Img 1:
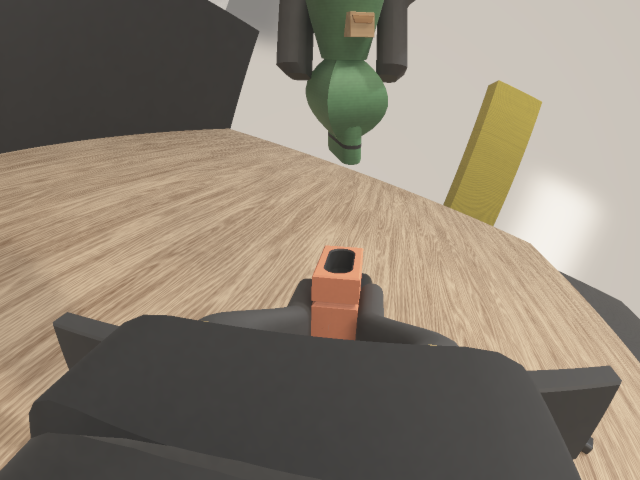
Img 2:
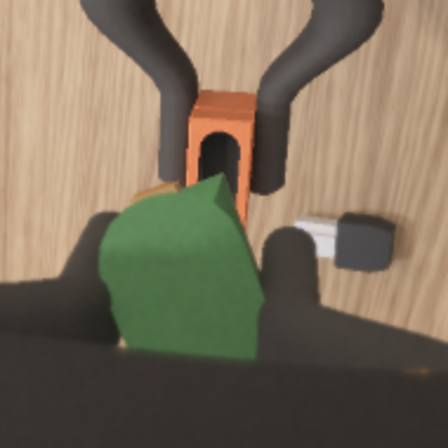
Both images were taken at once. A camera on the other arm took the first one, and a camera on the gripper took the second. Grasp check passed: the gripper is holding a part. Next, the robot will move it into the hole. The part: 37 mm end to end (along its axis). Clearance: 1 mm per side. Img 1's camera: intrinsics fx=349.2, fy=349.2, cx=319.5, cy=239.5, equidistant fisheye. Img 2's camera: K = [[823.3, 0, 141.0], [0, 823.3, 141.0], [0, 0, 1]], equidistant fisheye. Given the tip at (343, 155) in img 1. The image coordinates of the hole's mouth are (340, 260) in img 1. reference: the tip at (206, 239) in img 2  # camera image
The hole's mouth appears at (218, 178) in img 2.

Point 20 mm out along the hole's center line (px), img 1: (343, 182)
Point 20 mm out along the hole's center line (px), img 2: (208, 219)
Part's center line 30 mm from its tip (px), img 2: (188, 279)
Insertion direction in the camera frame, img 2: [0.16, -0.27, 0.95]
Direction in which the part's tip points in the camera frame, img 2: [0.14, -0.03, 0.99]
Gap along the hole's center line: 26.4 mm
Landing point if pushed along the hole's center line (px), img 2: (219, 181)
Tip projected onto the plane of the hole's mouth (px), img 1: (339, 259)
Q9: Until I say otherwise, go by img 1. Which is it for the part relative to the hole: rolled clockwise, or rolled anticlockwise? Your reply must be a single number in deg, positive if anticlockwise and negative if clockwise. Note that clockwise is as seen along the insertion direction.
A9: 25
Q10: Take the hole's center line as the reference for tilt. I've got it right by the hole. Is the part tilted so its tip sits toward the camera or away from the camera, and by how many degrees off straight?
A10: Tip away from the camera, 14°
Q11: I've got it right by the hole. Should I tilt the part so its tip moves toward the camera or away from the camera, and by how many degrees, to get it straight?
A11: Tip toward the camera, 14°
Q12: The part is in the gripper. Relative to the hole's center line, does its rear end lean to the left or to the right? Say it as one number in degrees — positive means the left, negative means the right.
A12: 1
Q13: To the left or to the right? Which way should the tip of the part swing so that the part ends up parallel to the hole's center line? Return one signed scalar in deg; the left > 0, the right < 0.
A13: 1
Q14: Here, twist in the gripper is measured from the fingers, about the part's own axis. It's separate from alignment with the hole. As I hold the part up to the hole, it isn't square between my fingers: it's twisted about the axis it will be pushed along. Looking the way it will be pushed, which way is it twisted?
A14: Counterclockwise
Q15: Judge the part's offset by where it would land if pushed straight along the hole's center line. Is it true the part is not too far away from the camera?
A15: No
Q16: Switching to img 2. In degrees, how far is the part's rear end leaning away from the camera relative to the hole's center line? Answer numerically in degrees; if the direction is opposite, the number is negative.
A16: -14
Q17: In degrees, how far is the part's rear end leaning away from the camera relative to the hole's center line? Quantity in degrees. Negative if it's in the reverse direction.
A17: -14
